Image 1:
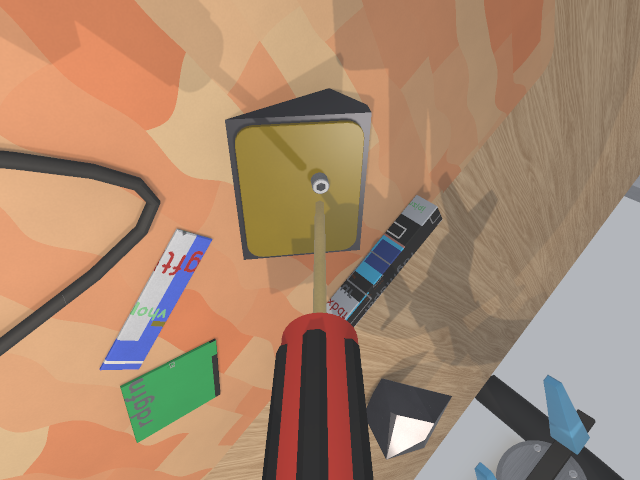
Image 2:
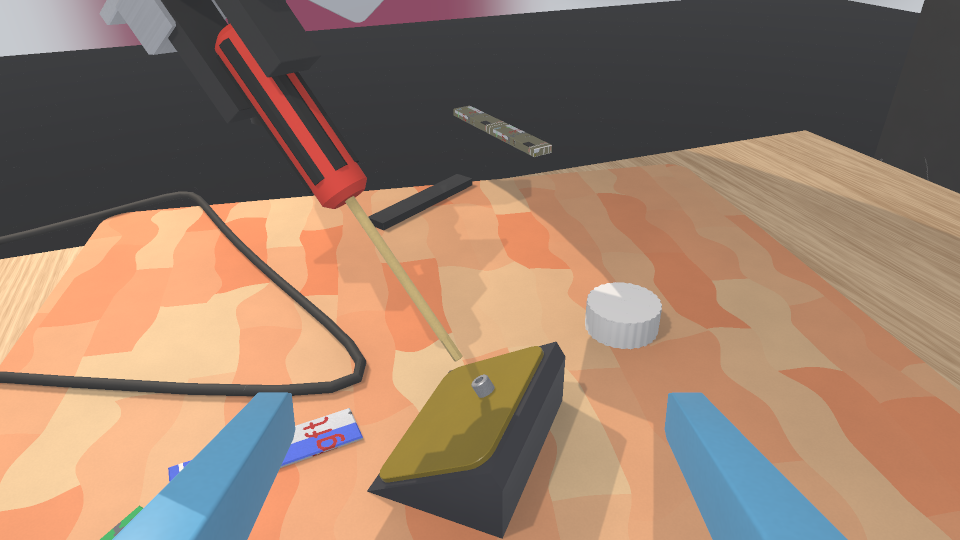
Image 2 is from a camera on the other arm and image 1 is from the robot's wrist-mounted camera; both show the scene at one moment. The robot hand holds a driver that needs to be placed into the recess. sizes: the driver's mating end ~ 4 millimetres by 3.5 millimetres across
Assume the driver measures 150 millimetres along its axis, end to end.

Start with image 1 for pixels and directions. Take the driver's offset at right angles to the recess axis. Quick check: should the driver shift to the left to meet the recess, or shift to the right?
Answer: It should shift to the right.
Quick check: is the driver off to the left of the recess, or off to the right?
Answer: It's off to the left.
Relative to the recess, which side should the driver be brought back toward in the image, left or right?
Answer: Right
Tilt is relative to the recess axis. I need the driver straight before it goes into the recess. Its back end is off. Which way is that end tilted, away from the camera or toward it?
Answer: Toward the camera.
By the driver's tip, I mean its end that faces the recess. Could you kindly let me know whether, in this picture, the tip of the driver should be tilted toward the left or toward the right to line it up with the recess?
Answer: The tip should be tilted toward the left.
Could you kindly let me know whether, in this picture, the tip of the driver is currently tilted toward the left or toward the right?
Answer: The tip is tilted toward the right.
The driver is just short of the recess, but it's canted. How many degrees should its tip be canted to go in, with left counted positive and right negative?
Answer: +6°
